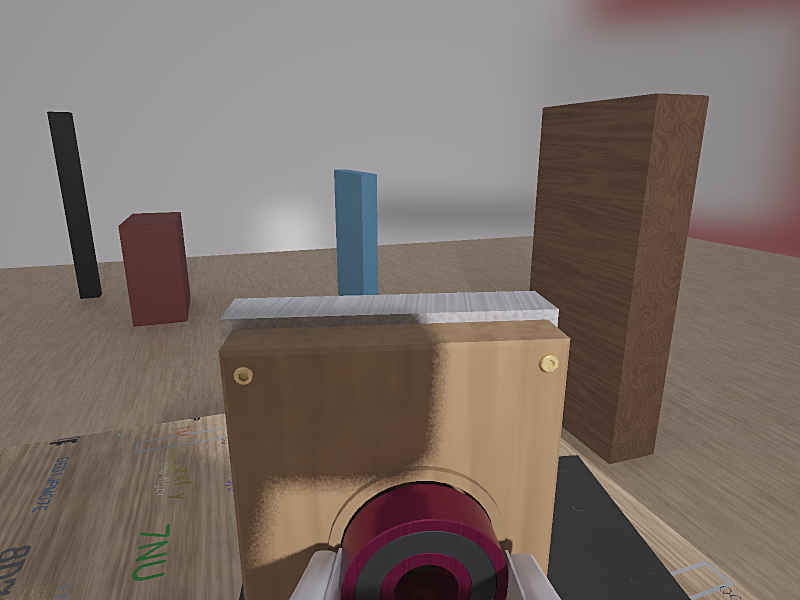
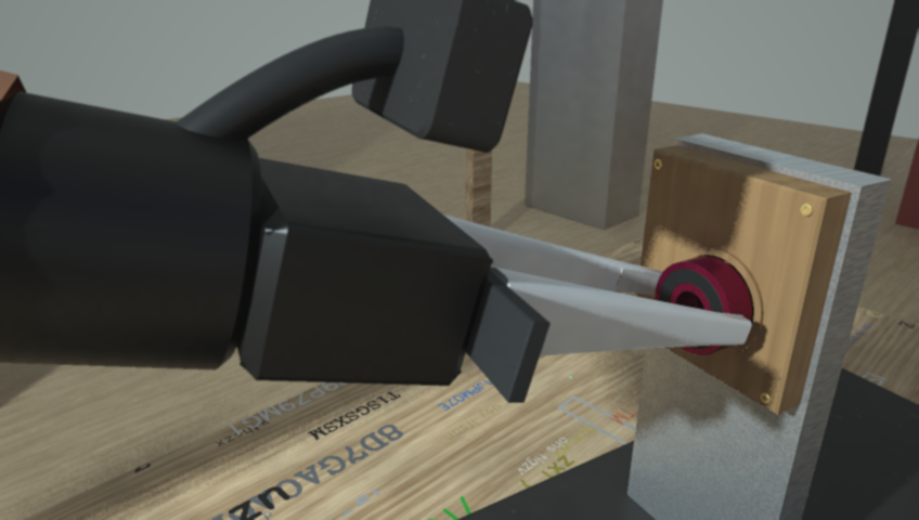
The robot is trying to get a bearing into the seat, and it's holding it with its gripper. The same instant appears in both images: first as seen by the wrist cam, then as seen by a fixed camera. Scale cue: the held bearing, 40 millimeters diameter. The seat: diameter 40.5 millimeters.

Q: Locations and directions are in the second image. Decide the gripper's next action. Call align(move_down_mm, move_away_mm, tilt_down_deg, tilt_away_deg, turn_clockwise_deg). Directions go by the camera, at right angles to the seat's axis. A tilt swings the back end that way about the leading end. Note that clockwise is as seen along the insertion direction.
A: align(0.0, 0.1, 0, 0, 0)
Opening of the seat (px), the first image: (418, 547)
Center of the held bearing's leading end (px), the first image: (419, 551)
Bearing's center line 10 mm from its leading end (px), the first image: (424, 581)
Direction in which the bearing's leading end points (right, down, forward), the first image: [-0.10, -0.28, 0.96]
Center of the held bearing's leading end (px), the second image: (711, 301)
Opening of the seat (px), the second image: (712, 301)
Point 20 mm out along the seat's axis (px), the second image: (679, 312)
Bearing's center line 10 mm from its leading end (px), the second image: (694, 307)
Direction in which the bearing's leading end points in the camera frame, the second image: [0.86, -0.19, 0.47]
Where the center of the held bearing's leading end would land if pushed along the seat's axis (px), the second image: (713, 301)
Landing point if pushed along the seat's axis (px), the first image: (418, 547)
